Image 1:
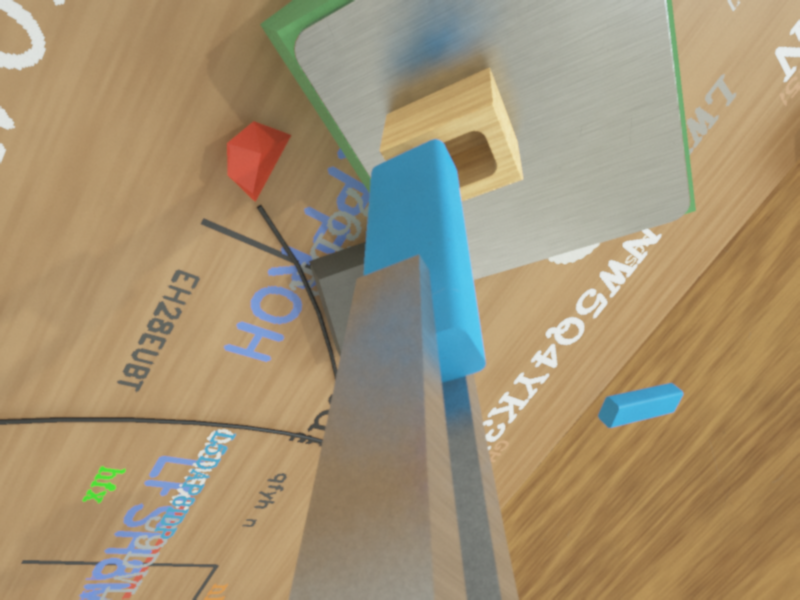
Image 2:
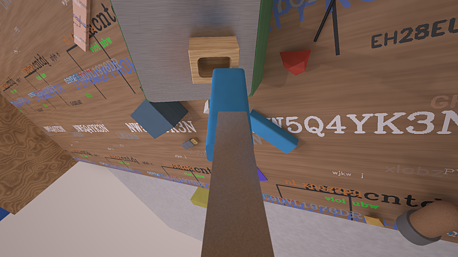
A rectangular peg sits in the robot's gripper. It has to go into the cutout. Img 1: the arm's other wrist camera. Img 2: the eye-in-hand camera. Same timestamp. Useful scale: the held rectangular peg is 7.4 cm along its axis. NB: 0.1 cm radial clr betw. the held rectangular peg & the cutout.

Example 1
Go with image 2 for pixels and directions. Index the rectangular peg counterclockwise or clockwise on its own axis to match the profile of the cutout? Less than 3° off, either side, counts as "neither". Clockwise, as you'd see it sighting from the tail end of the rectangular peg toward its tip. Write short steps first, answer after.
Across its tip, its midline runs from (213, 77) to (244, 77)
Matched to the cutout, that would run from (213, 77) to (244, 77)
So it's rolled about 0°
Final answer: neither
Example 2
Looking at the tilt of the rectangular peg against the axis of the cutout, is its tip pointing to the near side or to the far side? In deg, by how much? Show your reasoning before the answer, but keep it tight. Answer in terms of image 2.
Tip at (228, 77)
30 mm back along its center line: (228, 101)
If it were straight, that would be at (232, 101)
The difference has a component of 0.4 px to the near side
At about 1.17 px/mm, that's 0.4 / 1.17 = 0.3 mm
Its tail end leans asin(0.3 / 30) = 1° that way, so its tip points to the far side
Final answer: Far side, 1°
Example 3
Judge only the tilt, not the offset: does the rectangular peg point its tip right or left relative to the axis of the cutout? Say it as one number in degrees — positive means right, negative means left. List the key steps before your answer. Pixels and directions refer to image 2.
Tip at (228, 77)
30 mm back along its center line: (228, 101)
If it were straight, that would be at (232, 101)
The difference has a component of 3.8 px left
At about 1.49 px/mm, that's 3.8 / 1.49 = 2.6 mm
Its tail end leans asin(2.6 / 30) = 5° that way, so its tip points right
Final answer: +5
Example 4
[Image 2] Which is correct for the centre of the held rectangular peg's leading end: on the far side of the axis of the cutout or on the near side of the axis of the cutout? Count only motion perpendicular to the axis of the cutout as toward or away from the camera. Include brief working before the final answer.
Image 2: tip at (228, 77), cutout at (214, 67)
Image 1: tip at (414, 173), cutout at (452, 165)
Let g be the gap along the axis, d the offset away from image 2's camera, and s the offset to the right in image 2
s ≈ 9.6 mm
In image 2 it looks 8.0 mm out along the axis: 0.48 g + 0.88 d - 0.05 s = 8.0
In image 1 it looks 2.0 mm out along the axis: 0.53 g - 0.74 d + 0.41 s = 2.0
Solving: g = 5.6 mm, d = 6.6 mm
Final answer: Far side
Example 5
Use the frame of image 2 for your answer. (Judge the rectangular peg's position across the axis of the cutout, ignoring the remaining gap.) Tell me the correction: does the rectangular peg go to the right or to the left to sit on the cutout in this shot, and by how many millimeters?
To the left, 9.6 millimeters
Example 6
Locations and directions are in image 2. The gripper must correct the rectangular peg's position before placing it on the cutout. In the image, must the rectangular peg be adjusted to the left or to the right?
To the left
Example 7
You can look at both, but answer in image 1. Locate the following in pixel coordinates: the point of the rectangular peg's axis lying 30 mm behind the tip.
(416, 233)
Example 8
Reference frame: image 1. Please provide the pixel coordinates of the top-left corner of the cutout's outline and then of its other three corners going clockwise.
(402, 159), (481, 126), (500, 172), (426, 200)
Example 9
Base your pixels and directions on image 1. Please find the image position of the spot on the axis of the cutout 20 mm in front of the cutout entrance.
(451, 204)
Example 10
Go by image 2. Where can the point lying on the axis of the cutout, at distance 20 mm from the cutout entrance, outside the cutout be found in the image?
(216, 81)
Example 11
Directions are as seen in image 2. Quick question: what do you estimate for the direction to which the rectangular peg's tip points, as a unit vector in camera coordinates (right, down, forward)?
[0.00, -0.71, 0.71]
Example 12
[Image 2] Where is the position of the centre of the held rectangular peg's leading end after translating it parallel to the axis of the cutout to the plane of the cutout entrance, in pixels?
(228, 73)
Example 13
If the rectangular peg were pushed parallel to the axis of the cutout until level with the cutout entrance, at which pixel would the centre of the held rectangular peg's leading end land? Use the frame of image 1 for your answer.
(415, 163)
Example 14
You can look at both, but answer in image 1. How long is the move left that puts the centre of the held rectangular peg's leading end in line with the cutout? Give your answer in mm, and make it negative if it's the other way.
-11.7
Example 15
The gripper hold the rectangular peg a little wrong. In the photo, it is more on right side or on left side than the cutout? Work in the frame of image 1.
Left side
